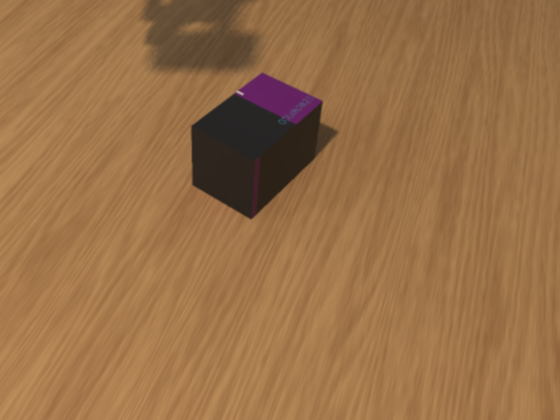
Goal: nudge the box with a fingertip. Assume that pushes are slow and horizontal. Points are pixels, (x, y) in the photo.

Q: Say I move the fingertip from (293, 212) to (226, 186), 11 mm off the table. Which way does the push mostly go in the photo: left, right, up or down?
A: left

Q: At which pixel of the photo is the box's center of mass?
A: (256, 143)

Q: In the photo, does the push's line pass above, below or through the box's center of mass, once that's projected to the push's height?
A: Below it

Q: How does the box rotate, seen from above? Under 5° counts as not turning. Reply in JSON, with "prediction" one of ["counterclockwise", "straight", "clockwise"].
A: {"prediction": "clockwise"}
